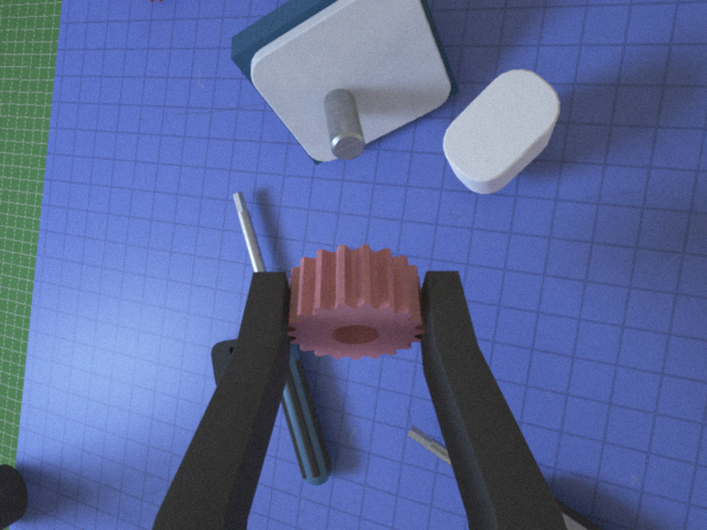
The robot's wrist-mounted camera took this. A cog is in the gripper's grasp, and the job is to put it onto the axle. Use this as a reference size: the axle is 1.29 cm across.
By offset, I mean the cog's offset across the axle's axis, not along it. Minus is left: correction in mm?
6 mm

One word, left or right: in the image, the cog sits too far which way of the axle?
left

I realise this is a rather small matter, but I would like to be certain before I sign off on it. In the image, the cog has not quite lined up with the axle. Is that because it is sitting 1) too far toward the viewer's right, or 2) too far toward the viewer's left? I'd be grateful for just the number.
2

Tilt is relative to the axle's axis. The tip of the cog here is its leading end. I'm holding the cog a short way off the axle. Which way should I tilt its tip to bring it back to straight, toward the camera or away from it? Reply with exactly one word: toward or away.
away

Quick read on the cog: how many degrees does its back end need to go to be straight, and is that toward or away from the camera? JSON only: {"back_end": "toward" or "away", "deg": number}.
{"back_end": "toward", "deg": 3}

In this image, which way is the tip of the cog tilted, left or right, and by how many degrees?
Right, 8 degrees

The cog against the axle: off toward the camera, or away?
away

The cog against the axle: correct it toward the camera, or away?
toward the camera

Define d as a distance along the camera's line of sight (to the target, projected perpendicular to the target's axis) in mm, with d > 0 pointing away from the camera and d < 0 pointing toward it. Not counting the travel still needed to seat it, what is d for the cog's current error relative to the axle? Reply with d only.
3
